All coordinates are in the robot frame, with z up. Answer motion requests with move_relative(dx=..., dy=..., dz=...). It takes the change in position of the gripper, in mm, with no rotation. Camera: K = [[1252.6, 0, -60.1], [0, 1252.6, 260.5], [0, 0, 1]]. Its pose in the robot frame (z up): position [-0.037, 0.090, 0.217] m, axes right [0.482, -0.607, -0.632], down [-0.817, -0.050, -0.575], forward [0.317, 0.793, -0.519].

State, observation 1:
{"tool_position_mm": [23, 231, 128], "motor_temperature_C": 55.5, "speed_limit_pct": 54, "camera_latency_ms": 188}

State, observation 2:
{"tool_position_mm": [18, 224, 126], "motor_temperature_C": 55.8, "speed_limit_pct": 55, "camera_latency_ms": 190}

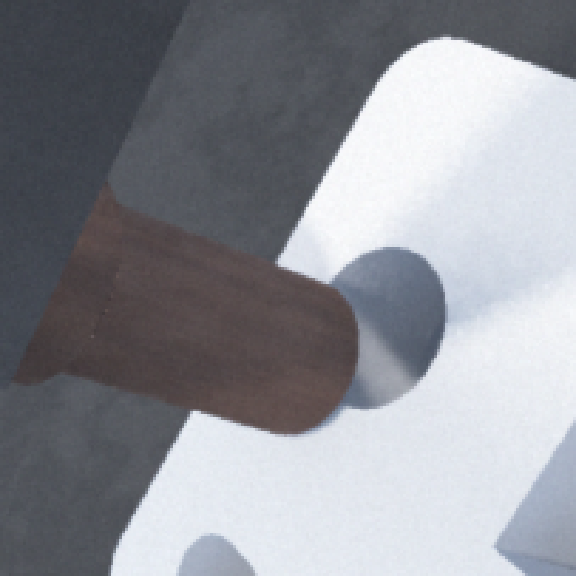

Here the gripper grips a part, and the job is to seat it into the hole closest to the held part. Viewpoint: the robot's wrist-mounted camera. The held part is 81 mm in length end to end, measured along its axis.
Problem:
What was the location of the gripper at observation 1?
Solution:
[23, 231, 128]
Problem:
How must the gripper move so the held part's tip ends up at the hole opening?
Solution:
move_relative(dx=6, dy=-12, dz=1)
